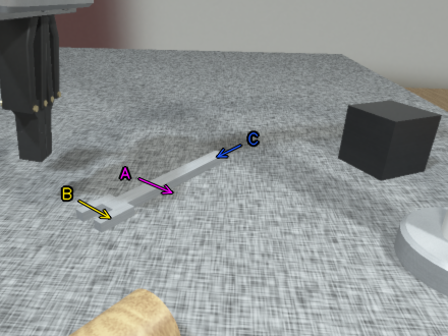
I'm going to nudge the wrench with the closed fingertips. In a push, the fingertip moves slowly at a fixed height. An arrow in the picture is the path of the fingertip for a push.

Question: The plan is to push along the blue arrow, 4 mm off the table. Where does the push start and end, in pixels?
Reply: From [240, 145] to [217, 156]

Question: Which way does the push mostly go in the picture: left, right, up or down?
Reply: left

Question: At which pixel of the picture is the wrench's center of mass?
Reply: [159, 185]

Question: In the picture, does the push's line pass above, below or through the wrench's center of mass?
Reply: Through it

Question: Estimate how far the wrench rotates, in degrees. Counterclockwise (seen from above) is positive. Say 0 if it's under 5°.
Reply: 0
